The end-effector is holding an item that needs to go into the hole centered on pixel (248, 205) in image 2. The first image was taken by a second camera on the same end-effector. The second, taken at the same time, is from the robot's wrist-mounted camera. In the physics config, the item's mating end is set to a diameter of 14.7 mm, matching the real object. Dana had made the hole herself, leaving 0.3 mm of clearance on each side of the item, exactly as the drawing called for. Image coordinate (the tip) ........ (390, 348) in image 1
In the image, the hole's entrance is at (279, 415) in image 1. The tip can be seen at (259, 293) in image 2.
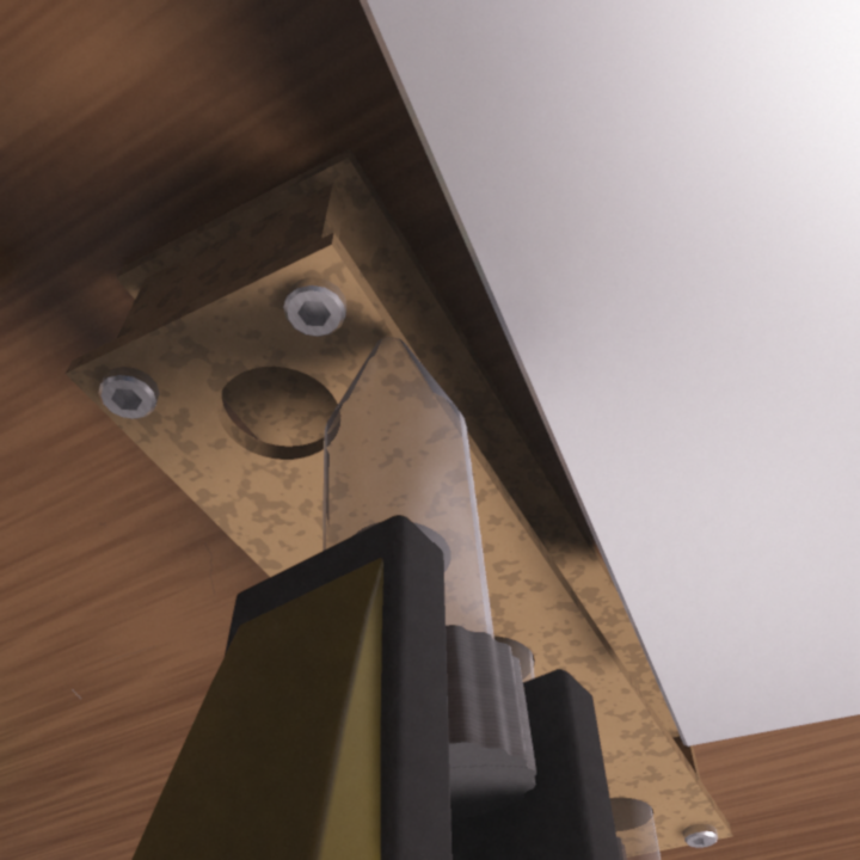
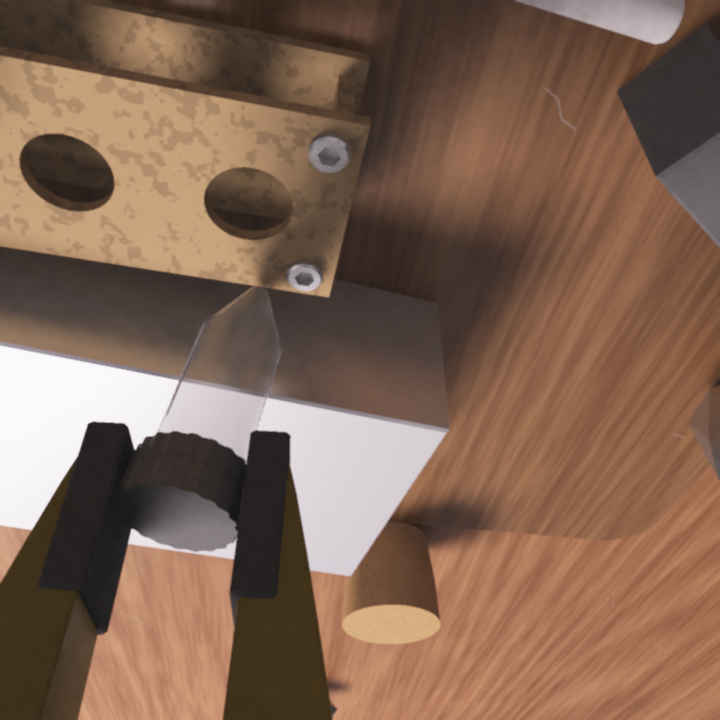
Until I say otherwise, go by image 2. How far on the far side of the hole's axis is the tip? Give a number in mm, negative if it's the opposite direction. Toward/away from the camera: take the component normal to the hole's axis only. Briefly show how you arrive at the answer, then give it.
Image 2: tip at (259, 293), hole at (248, 205)
Image 1: tip at (390, 348), hole at (279, 415)
Let g be the gap along the axis, d the offset away from image 2's camera, and s the offset to the right in image 2
s ≈ 4.4 mm
In image 2 it looks 15.7 mm out along the axis: 0.61 g + 0.8 d - 0.02 s = 15.7
In image 1 it looks -10.0 mm out along the axis: 0.67 g - 0.5 d - 0.55 s = -10.0
Solving: g = 2.2 mm, d = 18.1 mm
Final answer: 18.1
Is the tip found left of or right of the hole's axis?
Right
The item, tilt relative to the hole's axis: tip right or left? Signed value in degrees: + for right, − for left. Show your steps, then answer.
Tip at (259, 293)
30 mm back along its center line: (213, 416)
If it were straight, that would be at (240, 420)
The difference has a component of 26.8 px left
At about 6.26 px/mm, that's 26.8 / 6.26 = 4.3 mm
Its tail end leans asin(4.3 / 30) = 8° that way, so its tip points right
Final answer: 8
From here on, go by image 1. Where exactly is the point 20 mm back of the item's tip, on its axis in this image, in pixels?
(398, 488)
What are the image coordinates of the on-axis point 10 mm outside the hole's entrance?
(267, 471)
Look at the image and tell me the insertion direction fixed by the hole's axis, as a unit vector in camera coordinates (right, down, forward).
[0.01, -0.66, 0.76]
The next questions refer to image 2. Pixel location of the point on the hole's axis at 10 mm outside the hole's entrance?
(241, 242)
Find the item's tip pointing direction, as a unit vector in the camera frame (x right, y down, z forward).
[0.15, -0.72, 0.68]
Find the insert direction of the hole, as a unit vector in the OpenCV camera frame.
[0.01, -0.74, 0.67]
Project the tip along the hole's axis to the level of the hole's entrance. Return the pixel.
(260, 285)
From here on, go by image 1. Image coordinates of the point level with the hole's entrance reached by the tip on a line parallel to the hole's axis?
(391, 337)
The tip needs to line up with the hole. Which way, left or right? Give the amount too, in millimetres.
Left, 11.8 mm
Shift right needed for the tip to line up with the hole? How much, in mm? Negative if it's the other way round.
-11.8
